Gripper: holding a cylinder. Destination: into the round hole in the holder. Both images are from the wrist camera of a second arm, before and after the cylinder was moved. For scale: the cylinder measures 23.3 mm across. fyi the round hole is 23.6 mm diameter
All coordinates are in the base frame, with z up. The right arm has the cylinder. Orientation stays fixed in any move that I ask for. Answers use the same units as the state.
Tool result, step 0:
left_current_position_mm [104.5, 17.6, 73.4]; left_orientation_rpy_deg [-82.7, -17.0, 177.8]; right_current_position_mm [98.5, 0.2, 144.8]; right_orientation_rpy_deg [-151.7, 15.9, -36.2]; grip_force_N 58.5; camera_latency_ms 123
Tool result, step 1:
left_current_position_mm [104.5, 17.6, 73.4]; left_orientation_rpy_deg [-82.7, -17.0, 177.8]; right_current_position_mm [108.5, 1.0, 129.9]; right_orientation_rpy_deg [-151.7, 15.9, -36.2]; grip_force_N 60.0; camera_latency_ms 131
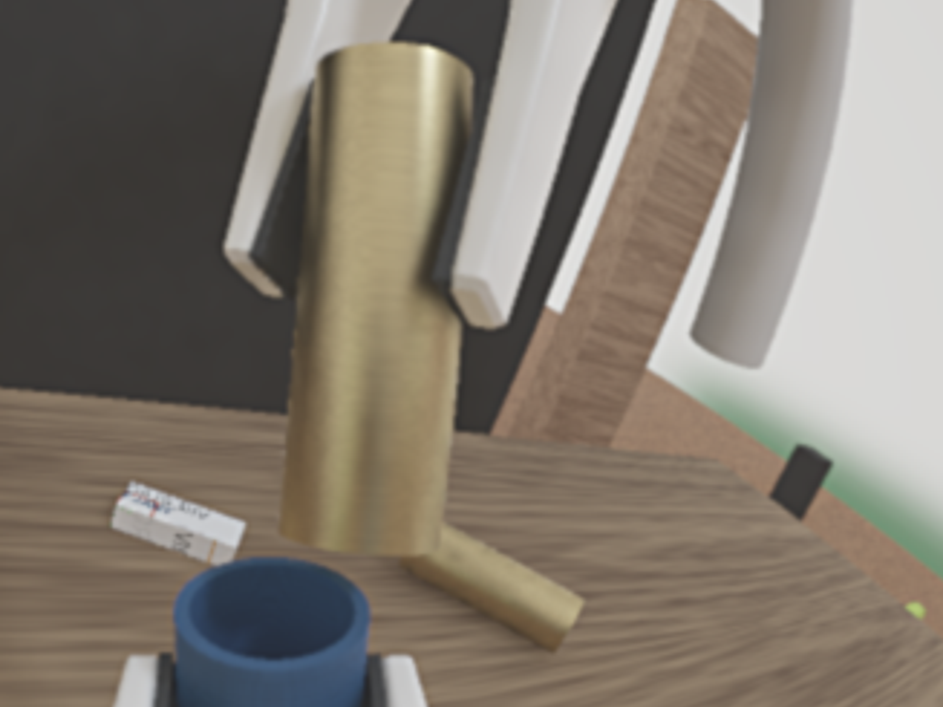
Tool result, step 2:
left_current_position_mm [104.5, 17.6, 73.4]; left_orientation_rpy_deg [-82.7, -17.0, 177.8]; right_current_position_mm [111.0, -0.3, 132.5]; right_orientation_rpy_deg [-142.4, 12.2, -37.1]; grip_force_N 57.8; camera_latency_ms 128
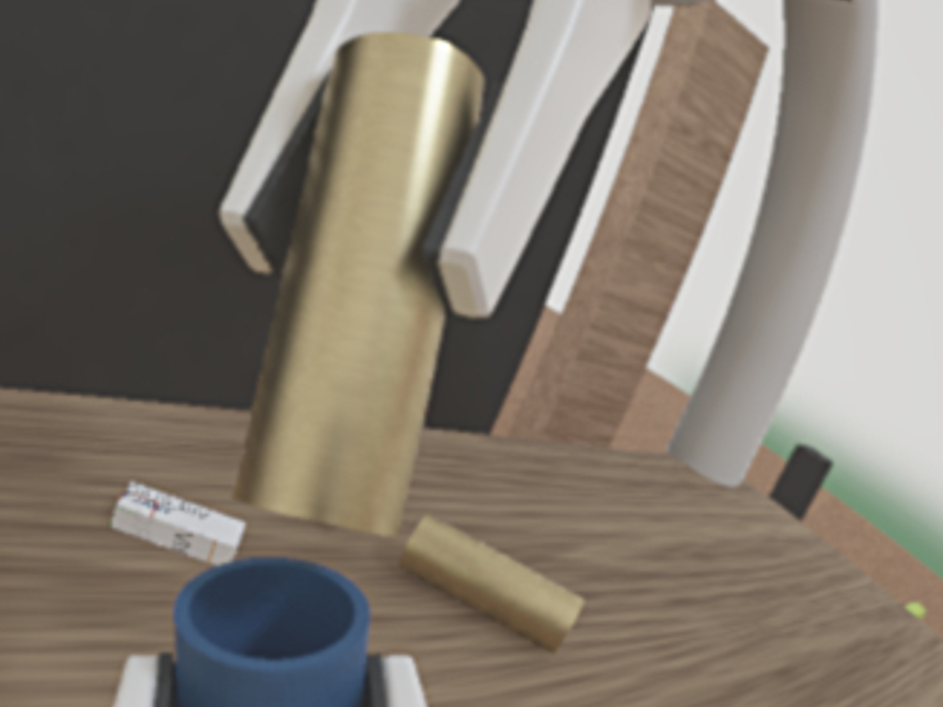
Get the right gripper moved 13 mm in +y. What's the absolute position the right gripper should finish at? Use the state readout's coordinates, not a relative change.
[111.0, 12.7, 132.5]
